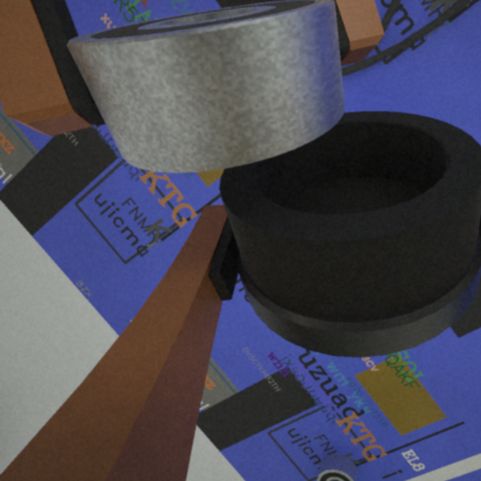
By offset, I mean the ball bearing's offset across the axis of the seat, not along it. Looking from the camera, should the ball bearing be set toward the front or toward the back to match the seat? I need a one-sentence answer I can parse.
It should be set toward the back.

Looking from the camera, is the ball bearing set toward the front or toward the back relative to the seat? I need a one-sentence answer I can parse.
It is set toward the front.

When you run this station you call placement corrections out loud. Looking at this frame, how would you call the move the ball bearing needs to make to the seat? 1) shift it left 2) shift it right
2
